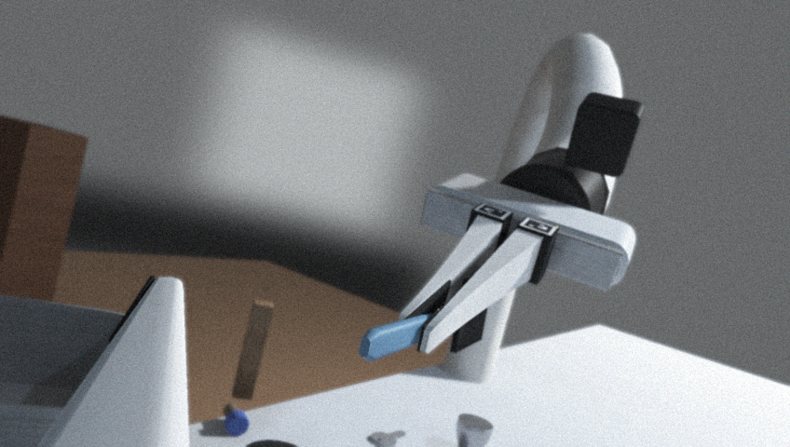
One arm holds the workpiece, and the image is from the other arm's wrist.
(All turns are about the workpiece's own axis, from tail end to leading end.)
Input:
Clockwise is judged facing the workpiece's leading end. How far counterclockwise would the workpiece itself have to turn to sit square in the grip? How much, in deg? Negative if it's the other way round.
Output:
-9

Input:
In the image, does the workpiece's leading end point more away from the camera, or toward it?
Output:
Toward
